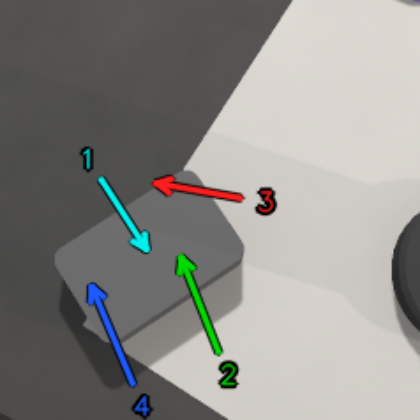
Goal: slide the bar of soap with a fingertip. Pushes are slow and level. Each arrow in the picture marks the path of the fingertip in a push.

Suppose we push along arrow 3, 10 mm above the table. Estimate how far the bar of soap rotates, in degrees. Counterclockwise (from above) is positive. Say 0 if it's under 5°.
34
